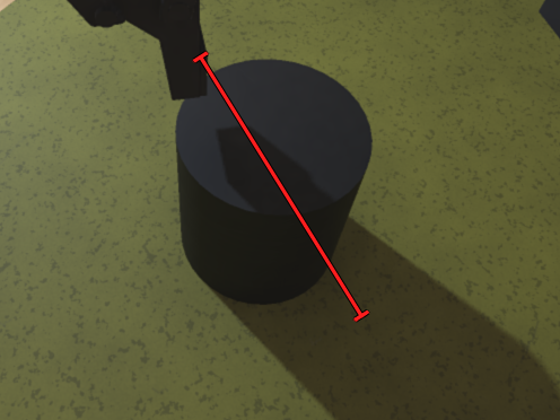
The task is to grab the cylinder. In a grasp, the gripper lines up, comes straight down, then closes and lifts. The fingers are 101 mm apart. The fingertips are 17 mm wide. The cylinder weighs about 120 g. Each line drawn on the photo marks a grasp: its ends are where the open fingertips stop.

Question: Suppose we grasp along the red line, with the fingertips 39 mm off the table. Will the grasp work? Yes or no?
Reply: Yes
